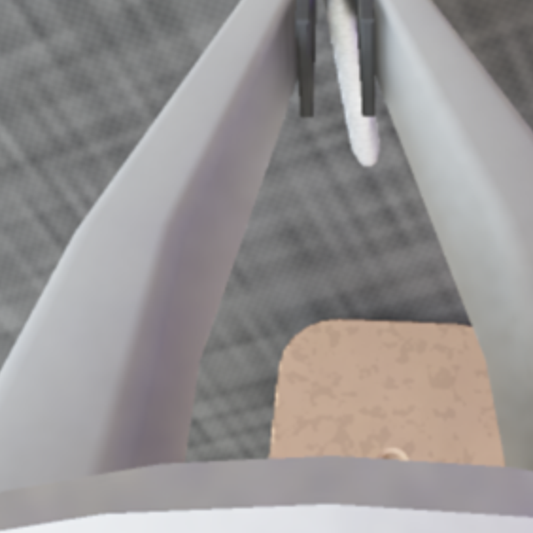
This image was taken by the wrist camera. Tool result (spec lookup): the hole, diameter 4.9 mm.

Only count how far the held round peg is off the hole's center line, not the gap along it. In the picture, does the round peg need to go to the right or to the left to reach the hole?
It needs to go to the right.
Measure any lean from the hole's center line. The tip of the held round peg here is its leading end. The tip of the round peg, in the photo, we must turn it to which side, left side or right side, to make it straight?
left
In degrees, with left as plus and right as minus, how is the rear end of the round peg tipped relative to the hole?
+8°
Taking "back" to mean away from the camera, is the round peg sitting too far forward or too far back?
too far back
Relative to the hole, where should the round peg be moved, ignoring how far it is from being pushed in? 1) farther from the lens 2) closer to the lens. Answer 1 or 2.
2
